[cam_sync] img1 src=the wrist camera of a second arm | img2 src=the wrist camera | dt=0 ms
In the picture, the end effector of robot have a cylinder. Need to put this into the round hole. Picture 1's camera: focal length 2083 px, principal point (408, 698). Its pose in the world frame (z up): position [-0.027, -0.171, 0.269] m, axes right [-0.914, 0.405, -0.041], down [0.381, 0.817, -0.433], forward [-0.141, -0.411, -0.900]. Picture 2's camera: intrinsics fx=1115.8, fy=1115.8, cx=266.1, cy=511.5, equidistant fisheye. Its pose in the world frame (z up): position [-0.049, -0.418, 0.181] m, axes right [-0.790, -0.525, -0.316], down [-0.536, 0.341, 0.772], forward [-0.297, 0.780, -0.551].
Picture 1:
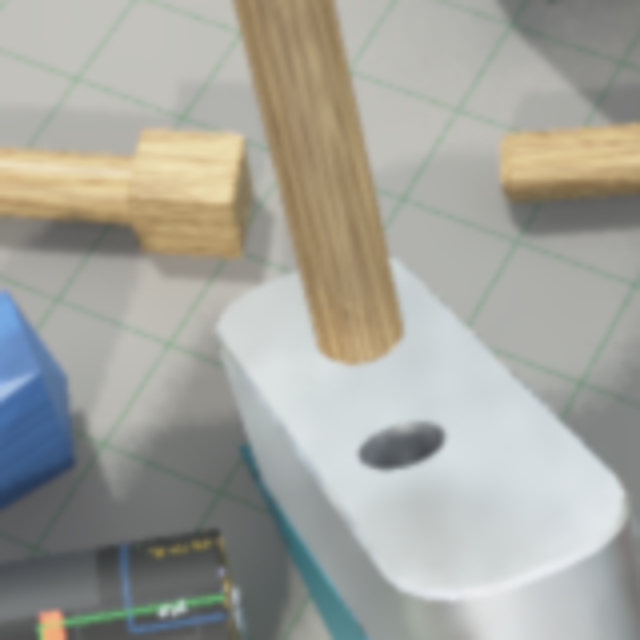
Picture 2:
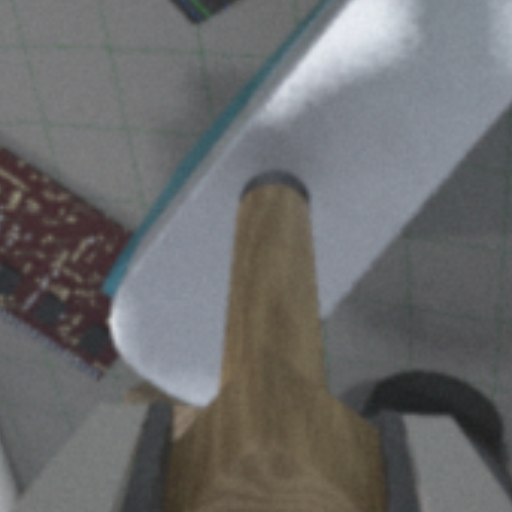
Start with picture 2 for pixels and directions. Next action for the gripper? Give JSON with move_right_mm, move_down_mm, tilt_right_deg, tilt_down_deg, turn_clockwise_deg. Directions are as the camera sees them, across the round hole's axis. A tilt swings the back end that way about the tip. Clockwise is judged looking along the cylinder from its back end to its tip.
{"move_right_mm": 0.1, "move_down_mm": 1.7, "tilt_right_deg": -1, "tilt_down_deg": -3, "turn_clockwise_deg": 0}
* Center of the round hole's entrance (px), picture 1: (402, 445)
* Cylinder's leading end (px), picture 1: (363, 347)
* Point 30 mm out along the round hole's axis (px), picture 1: (341, 226)
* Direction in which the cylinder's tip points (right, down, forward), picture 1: [0.19, 0.78, 0.60]
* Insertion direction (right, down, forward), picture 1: [0.23, 0.78, 0.59]
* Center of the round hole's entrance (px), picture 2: (275, 204)
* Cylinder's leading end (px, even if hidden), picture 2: (273, 217)
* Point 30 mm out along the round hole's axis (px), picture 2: (272, 262)
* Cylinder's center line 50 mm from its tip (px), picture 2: (273, 367)
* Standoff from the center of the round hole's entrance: 13.8 mm
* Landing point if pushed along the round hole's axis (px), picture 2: (274, 194)
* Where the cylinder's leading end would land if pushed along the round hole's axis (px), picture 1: (390, 444)

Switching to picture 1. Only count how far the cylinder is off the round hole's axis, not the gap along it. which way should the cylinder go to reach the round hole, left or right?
right
